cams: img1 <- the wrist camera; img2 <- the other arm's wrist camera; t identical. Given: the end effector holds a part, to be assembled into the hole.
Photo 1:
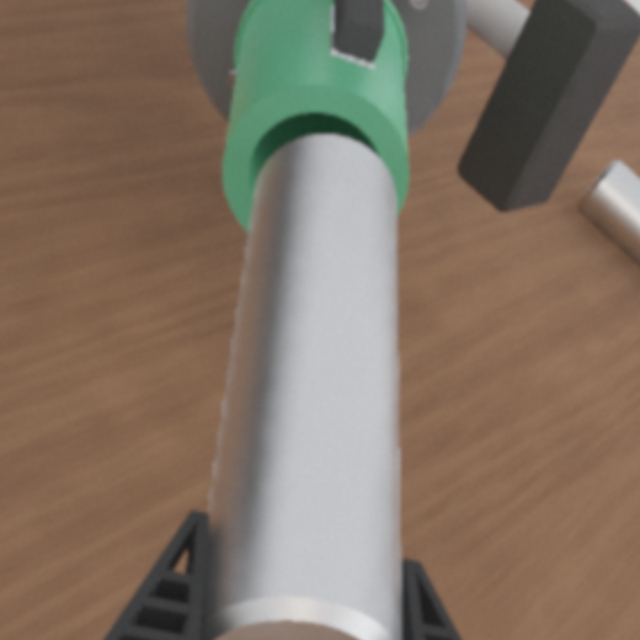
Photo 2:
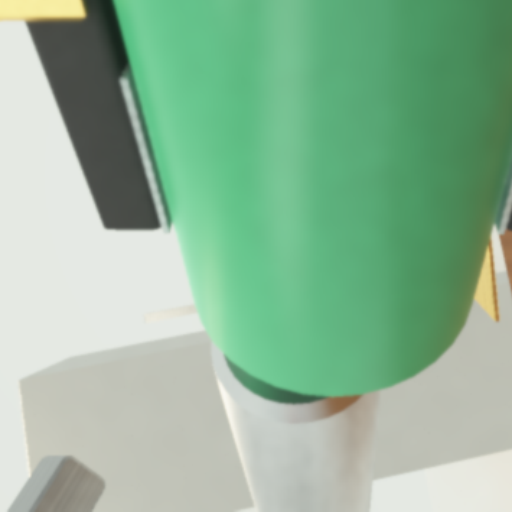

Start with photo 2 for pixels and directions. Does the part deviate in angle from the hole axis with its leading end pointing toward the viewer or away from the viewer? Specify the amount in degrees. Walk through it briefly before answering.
Leading end at (297, 331)
50 mm back along its center line: (309, 453)
If it were straight, that would be at (306, 456)
The difference has a component of 3.5 px away from the viewer
At about 4.65 px/mm, that's 3.5 / 4.65 = 0.8 mm
Its tail end leans asin(0.8 / 50) = 1° that way, so its leading end points toward the viewer
Answer: 1° toward
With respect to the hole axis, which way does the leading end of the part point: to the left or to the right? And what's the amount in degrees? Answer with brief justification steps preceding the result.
Leading end at (297, 331)
50 mm back along its center line: (309, 453)
If it were straight, that would be at (306, 456)
The difference has a component of 3.1 px to the right
At about 4.55 px/mm, that's 3.1 / 4.55 = 0.7 mm
Its tail end leans asin(0.7 / 50) = 1° that way, so its leading end points to the left
Answer: 1° left
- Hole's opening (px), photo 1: (315, 178)
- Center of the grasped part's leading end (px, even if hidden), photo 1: (325, 198)
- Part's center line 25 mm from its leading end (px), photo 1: (320, 270)
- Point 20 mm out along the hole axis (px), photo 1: (313, 230)
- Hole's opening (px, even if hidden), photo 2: (332, 263)
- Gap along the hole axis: 16.9 mm
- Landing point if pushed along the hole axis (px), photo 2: (292, 266)
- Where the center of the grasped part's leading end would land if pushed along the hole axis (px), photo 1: (326, 155)
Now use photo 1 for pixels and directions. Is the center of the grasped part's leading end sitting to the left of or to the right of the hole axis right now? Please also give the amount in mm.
2.2 mm right
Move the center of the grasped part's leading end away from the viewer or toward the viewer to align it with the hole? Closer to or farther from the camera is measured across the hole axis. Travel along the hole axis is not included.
Away
